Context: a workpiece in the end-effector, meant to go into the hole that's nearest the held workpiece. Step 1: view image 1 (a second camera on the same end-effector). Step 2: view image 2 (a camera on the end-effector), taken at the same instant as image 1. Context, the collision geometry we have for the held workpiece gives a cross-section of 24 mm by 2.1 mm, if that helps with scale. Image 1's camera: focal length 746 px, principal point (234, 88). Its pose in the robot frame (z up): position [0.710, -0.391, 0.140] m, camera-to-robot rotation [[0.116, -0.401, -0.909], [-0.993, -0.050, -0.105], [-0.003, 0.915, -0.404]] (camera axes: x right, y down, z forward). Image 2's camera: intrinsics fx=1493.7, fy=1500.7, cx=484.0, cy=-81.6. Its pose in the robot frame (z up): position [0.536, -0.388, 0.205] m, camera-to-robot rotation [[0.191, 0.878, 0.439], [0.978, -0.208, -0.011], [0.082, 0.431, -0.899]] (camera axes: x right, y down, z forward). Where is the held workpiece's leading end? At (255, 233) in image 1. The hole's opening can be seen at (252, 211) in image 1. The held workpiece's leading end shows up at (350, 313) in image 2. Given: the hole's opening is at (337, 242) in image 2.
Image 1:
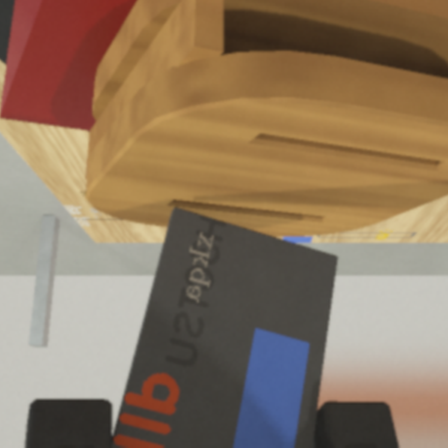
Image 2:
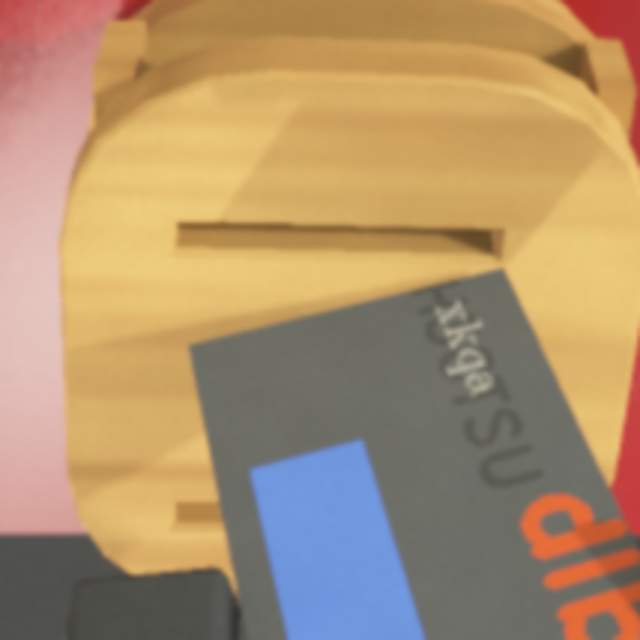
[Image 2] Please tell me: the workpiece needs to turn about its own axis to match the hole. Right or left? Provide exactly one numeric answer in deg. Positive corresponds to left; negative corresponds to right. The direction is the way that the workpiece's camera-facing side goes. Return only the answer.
-8
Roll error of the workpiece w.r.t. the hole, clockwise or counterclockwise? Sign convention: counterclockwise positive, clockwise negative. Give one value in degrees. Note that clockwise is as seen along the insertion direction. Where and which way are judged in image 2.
+8
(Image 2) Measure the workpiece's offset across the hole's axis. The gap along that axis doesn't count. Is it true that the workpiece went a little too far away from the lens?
Yes
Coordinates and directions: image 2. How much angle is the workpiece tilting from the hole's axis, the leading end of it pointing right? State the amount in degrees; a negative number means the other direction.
-13
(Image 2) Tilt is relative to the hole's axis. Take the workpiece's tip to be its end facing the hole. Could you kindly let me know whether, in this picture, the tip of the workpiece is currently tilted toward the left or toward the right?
The tip is tilted toward the left.
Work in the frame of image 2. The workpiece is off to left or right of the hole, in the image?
Right
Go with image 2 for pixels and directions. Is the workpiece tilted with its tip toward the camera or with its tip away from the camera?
It's tilted 3° with its tip toward the camera.
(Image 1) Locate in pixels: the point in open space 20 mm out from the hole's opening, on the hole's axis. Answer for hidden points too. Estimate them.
(254, 358)
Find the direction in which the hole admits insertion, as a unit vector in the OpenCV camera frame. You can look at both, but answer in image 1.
[0.00, -0.91, 0.40]
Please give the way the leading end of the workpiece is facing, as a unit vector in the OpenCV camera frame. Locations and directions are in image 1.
[0.20, -0.84, 0.51]
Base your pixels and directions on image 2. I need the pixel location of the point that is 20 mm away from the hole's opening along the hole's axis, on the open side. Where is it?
(335, 439)
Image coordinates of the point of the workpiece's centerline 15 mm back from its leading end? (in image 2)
(403, 469)
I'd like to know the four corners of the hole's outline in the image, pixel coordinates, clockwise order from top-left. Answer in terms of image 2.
(175, 225), (498, 233), (495, 259), (174, 252)
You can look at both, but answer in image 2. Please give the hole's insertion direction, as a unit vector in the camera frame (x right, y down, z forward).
[-0.08, -0.43, 0.90]
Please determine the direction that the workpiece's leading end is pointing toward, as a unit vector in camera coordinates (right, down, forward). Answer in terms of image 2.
[-0.31, -0.46, 0.83]
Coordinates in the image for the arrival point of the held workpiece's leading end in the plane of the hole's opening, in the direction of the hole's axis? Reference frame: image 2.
(350, 279)
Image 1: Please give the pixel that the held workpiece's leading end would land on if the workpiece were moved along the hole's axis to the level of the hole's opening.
(255, 205)
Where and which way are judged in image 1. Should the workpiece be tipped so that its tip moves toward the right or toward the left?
Its tip should move toward the left.
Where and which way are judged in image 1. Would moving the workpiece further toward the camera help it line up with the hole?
No
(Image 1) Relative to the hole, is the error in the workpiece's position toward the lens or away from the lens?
Toward the lens
